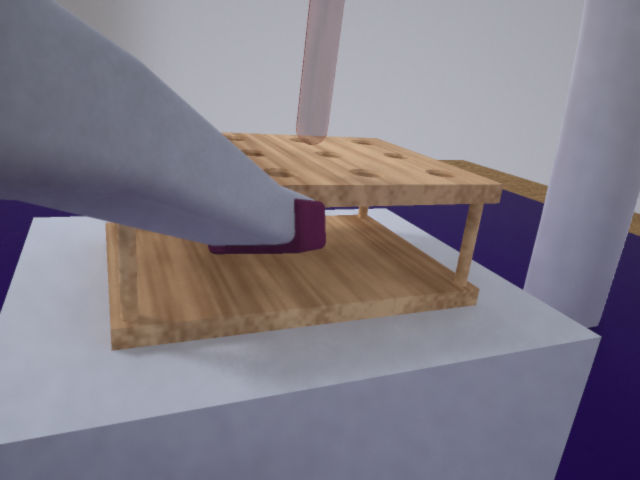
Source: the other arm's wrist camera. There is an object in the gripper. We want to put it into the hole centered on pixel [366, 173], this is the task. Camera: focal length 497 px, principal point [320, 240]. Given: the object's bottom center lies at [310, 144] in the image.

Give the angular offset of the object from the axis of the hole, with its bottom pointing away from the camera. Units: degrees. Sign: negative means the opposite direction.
3

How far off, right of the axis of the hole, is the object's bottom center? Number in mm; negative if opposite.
-20

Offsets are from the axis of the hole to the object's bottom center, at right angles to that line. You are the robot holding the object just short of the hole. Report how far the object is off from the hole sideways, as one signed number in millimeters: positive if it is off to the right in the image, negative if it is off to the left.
-20 mm

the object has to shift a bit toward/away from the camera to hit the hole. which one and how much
away, 12 mm

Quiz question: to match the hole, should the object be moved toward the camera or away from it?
Away from it

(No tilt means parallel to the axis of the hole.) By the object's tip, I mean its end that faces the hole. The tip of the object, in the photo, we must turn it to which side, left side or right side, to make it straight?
right

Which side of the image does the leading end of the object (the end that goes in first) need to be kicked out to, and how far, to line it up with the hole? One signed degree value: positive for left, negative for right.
-2°

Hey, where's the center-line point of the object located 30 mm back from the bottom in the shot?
[321, 47]

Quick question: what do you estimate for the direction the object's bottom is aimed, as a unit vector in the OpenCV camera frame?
[-0.13, 0.91, 0.38]

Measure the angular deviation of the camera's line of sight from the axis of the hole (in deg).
78°

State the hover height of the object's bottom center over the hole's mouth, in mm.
10 mm

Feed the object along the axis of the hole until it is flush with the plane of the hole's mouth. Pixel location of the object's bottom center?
[307, 173]

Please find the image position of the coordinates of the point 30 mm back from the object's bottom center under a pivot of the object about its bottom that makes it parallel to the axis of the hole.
[318, 46]

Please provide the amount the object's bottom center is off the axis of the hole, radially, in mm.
23 mm
